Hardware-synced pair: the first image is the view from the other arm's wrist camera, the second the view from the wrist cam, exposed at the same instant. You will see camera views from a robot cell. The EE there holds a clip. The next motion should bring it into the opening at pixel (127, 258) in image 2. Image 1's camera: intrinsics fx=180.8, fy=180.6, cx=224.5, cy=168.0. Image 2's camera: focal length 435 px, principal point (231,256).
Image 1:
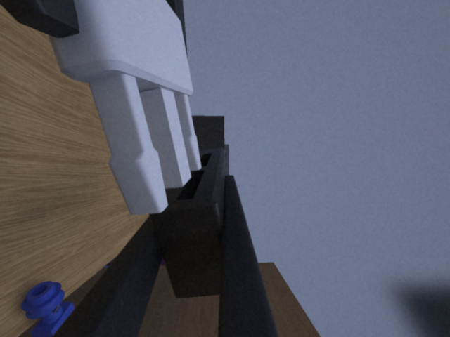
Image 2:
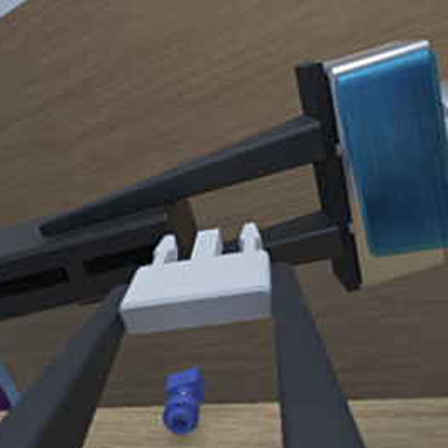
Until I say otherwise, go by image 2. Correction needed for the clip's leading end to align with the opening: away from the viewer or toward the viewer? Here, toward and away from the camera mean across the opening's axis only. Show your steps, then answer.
Image 2: leading end at (210,238), opening at (127,258)
Image 1: leading end at (176,184), opening at (193,182)
Let g be the gap along the axis, d the offset away from image 2's camera, and s the offset to the right in image 2
s ≈ 27.0 mm
In image 2 it looks -18.7 mm out along the axis: 0.48 g + 0.86 d - 0.14 s = -18.7
In image 1 it looks 0.6 mm out along the axis: 0.94 g + 0.26 d - 0.22 s = 0.6
Solving: g = 13.9 mm, d = -25.1 mm
Answer: Away
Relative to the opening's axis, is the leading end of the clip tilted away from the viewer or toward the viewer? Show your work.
Leading end at (210,238)
30 mm back along its center line: (202,280)
If it were straight, that would be at (206,279)
The difference has a component of 2.4 px away from the viewer
At about 3.06 px/mm, that's 2.4 / 3.06 = 0.8 mm
Its tail end leans asin(0.8 / 30) = 2° that way, so its leading end points toward the viewer
Answer: Toward
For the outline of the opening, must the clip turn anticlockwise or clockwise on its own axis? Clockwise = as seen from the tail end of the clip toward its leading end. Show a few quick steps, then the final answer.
Across its leading end, its midline runs from (166,245) to (256,231)
Matched to the opening, that would run from (167,248) to (255,228)
So it's rolled about 5° clockwise
Answer: Anticlockwise
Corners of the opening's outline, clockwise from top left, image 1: (193,171), (205,169), (193,198), (175,200)
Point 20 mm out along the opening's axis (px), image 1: (184,142)
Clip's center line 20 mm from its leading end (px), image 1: (158,109)
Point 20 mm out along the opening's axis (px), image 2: (114,283)
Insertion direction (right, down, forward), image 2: [0.00, -0.43, 0.90]
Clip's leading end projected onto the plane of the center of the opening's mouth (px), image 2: (212,224)
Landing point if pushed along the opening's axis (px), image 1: (186,226)
